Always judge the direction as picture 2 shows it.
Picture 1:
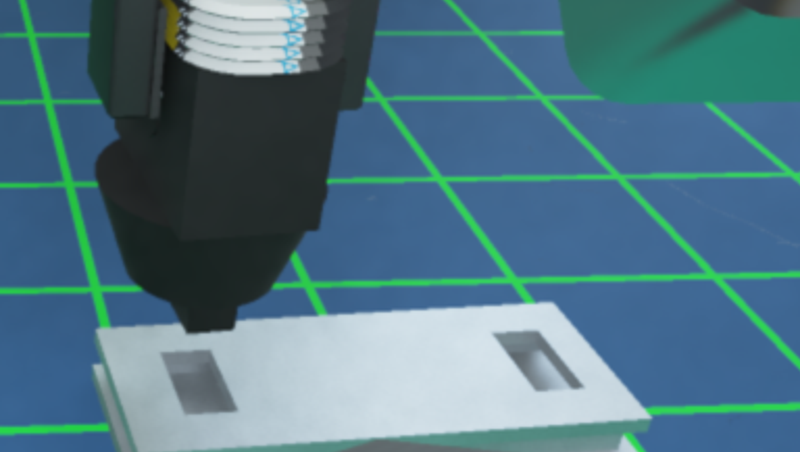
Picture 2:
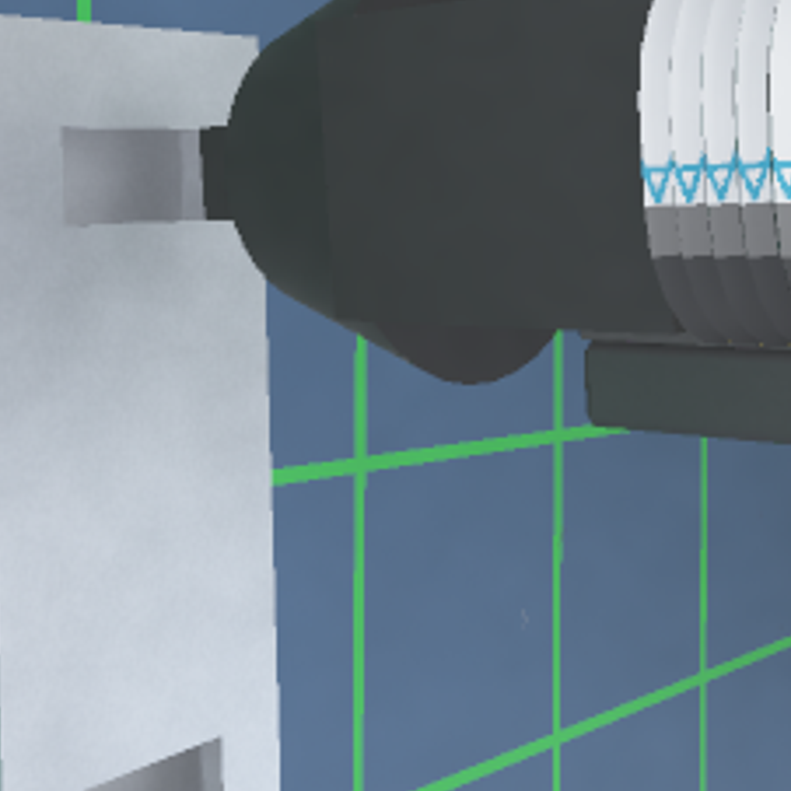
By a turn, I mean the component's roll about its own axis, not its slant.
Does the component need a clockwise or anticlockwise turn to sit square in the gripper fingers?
Clockwise
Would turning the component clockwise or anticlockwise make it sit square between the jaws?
Clockwise
